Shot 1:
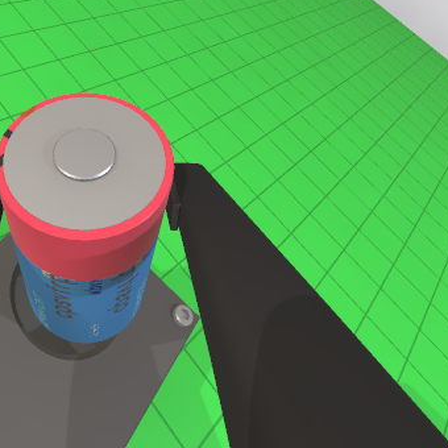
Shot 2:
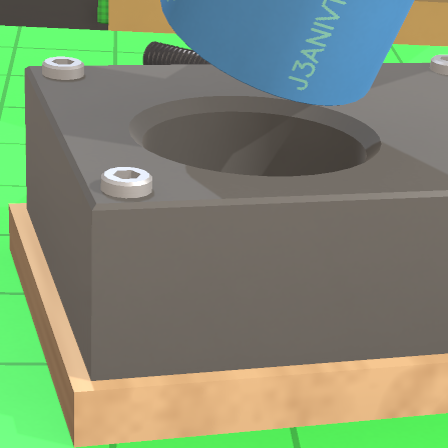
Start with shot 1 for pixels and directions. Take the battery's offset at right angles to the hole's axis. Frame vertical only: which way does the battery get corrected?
Toward the top
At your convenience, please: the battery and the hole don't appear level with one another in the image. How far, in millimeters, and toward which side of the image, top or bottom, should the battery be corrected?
Toward the top, 1 mm
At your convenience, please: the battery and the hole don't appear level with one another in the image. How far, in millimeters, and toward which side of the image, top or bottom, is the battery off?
Toward the bottom, 1 mm
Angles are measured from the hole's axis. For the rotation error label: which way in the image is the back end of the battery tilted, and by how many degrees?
Left, 22°
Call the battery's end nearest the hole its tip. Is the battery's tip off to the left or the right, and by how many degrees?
The right, 22°
